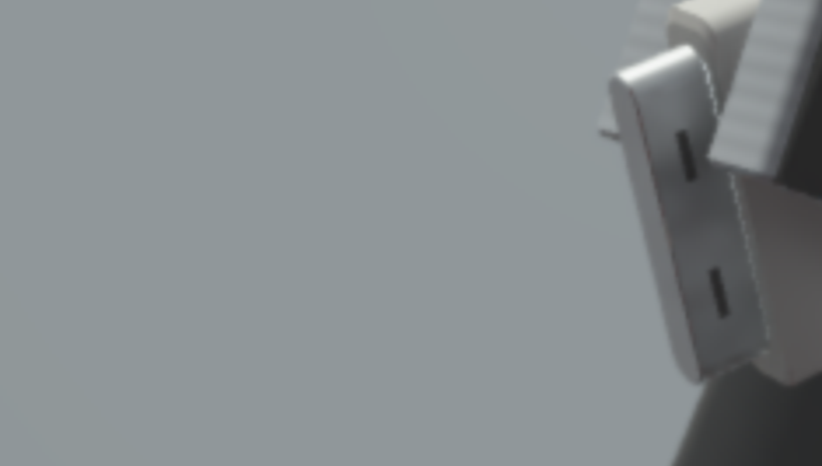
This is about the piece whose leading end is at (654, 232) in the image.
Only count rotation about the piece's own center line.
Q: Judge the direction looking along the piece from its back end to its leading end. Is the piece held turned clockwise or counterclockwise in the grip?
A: Counterclockwise
